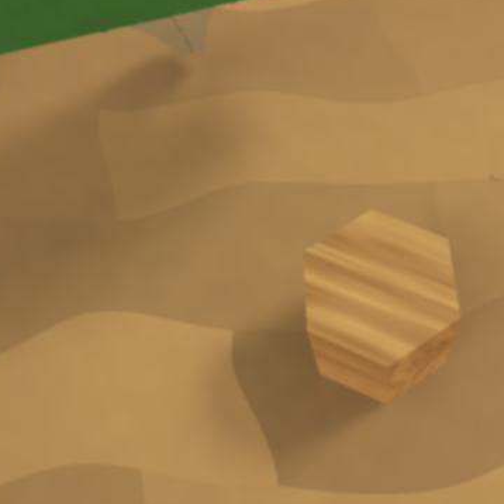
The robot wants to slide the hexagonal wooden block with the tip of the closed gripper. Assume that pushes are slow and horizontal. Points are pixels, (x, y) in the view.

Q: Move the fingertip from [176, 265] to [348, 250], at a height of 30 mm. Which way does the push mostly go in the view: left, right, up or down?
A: right

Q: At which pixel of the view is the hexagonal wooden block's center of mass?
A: [379, 311]

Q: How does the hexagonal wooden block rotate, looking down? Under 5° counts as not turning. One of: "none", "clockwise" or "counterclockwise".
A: clockwise
